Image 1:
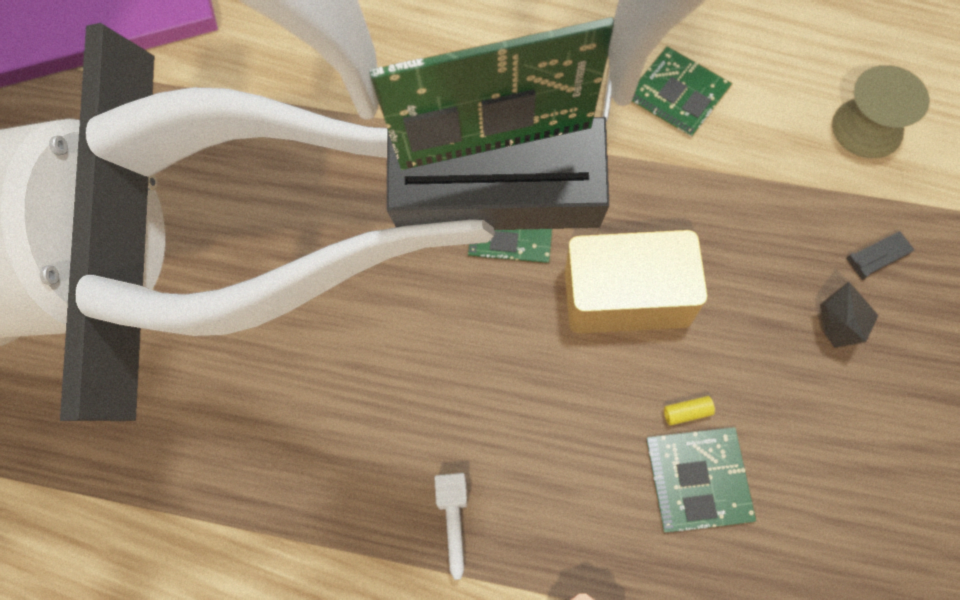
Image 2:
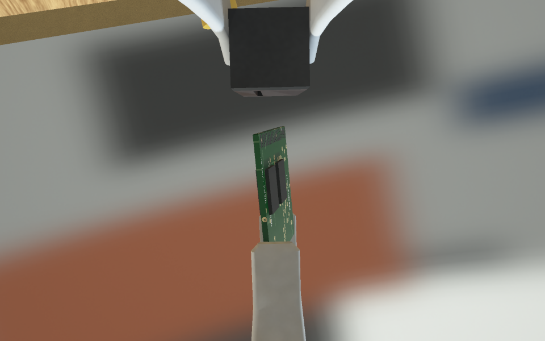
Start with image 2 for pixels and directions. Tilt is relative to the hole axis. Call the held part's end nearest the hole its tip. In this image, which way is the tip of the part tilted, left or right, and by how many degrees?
Left, 4 degrees
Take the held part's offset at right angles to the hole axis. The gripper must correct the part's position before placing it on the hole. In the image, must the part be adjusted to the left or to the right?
To the left
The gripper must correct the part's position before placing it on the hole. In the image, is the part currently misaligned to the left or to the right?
To the right
